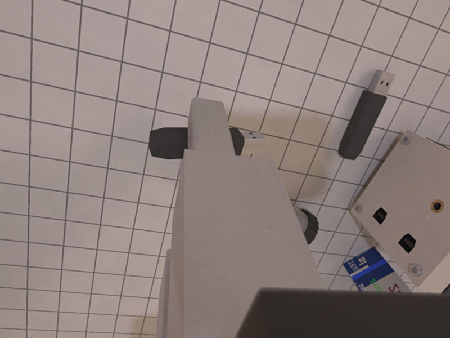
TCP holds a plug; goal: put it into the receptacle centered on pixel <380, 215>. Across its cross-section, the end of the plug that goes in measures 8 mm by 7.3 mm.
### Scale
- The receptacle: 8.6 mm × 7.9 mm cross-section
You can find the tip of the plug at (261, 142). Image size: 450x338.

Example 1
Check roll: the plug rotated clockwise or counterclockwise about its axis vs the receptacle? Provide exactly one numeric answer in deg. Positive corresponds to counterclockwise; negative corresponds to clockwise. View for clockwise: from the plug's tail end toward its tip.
-9
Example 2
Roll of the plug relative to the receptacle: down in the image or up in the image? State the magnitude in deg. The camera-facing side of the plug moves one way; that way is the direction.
down, 9°
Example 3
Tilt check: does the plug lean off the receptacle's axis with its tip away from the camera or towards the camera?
away
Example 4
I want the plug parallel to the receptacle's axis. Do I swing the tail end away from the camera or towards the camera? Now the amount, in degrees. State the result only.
away, 10°
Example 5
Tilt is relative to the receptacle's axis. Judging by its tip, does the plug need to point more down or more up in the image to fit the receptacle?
down
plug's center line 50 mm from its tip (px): (153, 143)
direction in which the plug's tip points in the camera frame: [0.90, -0.05, 0.43]
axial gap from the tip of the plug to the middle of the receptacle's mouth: 87 mm
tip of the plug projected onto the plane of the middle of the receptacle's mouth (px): (397, 194)
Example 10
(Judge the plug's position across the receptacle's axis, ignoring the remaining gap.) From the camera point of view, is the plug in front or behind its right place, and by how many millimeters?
In front, 5 mm
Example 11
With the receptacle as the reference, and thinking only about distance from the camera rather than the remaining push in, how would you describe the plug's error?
Closer to the camera than the target
